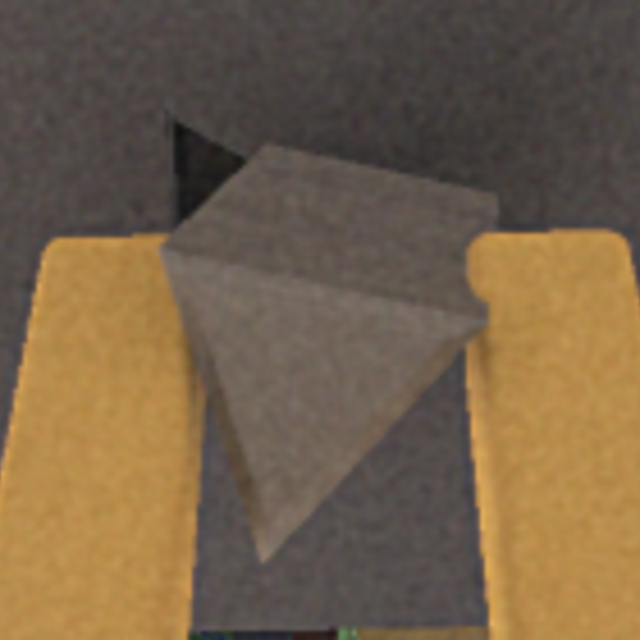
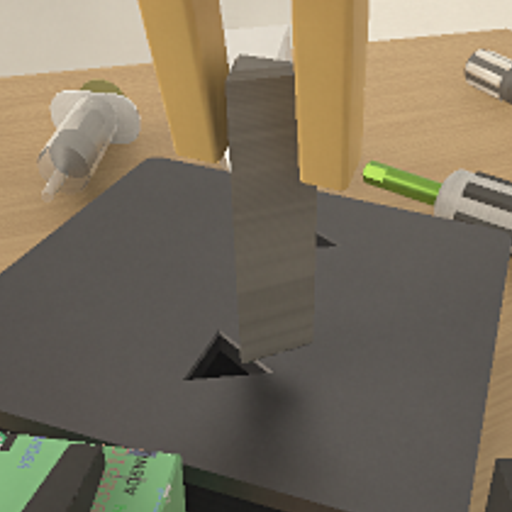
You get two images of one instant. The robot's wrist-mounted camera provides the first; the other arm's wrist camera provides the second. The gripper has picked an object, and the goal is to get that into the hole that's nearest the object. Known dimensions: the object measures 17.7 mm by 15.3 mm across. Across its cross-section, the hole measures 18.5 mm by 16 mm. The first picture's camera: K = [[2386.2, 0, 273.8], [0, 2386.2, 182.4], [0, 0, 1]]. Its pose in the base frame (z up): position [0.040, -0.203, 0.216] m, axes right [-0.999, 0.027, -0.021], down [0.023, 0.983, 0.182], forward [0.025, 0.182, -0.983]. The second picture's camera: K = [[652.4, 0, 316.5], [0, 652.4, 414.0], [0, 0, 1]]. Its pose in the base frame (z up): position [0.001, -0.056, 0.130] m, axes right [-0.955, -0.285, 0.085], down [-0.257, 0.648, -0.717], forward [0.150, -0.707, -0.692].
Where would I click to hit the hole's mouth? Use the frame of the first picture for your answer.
(244, 235)

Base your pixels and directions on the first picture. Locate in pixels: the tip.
(369, 233)

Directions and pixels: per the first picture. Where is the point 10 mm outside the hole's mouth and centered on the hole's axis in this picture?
(240, 263)

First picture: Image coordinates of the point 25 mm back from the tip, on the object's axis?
(344, 285)

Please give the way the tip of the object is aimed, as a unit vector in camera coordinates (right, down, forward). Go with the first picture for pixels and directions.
[0.10, -0.12, 0.99]

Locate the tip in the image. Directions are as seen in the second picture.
(267, 345)

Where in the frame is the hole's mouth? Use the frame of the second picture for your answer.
(225, 359)

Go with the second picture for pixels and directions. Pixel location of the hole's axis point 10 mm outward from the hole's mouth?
(224, 324)

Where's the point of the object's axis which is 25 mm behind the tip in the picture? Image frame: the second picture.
(264, 240)

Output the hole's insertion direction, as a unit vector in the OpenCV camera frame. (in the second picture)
[-0.08, 0.72, 0.69]

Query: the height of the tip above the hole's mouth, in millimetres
6.1 mm

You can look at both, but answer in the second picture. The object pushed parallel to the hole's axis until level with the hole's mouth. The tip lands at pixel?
(266, 366)

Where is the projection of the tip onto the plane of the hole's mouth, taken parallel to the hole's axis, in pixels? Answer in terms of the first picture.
(367, 217)

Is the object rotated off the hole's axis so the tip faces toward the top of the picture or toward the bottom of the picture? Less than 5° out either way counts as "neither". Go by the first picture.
neither

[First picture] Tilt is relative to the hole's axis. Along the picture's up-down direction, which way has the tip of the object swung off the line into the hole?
Downward

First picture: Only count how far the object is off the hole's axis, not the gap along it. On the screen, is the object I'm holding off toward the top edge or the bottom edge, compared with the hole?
top

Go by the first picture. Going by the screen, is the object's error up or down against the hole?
The error is up on the screen.

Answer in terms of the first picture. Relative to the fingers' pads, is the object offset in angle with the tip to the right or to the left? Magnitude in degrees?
right, 5°

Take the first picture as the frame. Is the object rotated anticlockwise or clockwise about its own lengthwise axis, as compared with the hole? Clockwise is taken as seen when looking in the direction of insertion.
anticlockwise

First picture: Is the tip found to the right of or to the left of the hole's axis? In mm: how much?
right, 9.6 mm

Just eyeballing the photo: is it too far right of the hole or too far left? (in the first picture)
It's too far right.

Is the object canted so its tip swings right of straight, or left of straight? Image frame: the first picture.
Right

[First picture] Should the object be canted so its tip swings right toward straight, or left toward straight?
Left
